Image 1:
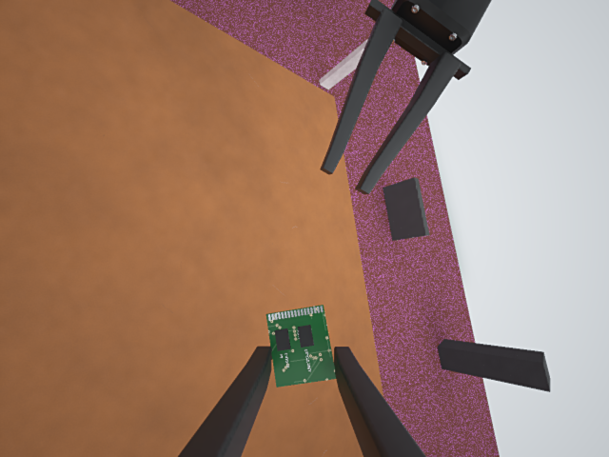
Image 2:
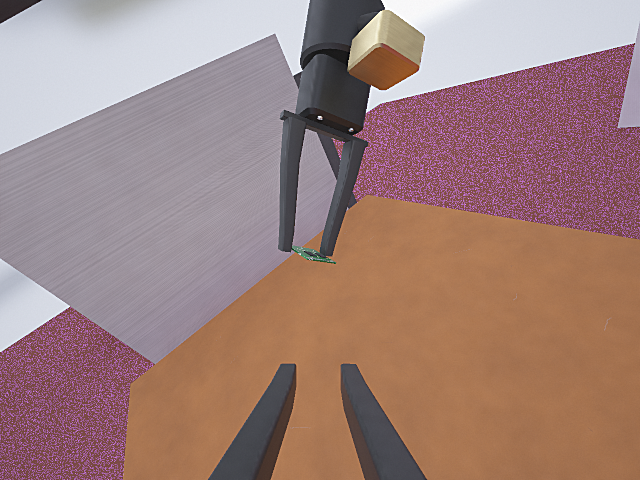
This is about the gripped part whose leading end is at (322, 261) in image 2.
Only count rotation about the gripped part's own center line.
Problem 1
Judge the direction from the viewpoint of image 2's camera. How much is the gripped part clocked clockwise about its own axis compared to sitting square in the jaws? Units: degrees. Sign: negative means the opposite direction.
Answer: +5
